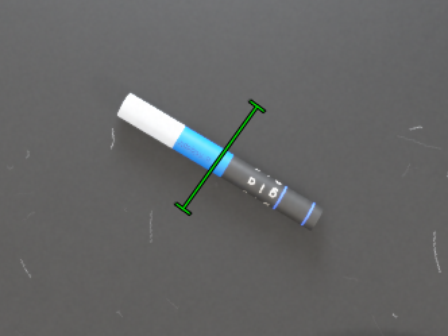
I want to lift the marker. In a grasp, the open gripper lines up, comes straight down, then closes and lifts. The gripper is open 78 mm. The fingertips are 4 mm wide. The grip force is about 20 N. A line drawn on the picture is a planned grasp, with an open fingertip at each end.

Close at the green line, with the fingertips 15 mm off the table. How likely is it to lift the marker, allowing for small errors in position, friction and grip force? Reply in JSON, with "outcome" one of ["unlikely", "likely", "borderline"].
{"outcome": "unlikely"}
